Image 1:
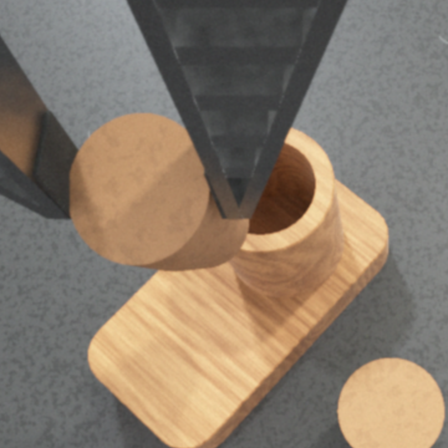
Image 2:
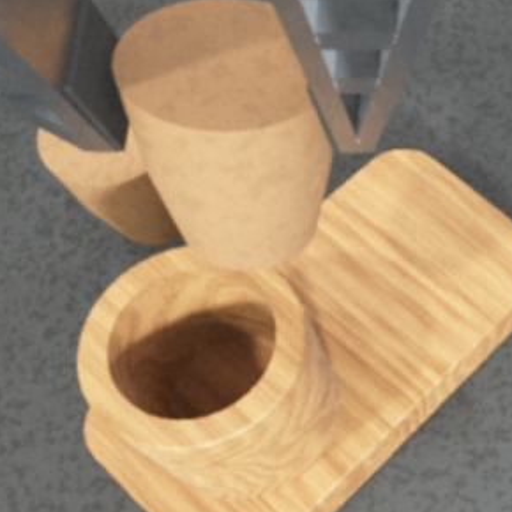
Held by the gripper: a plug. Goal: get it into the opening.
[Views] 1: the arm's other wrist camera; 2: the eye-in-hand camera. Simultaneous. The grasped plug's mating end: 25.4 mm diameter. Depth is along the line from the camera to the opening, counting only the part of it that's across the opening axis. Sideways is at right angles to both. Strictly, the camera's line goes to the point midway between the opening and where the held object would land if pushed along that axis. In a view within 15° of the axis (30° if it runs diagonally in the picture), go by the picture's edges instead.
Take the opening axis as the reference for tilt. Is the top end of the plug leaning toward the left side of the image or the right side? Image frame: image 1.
Left side
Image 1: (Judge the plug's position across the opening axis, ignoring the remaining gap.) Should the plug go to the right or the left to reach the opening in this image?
The right
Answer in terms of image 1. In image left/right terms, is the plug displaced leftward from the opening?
Yes
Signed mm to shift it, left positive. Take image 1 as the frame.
-16 mm
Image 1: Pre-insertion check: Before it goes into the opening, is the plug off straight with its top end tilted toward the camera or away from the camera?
Its top end is tilted 8° toward the camera.
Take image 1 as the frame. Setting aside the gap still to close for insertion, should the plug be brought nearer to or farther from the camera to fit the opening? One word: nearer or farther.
farther
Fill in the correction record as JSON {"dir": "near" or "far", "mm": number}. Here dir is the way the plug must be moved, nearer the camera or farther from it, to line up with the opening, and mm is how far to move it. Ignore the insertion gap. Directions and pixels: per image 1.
{"dir": "far", "mm": 9}
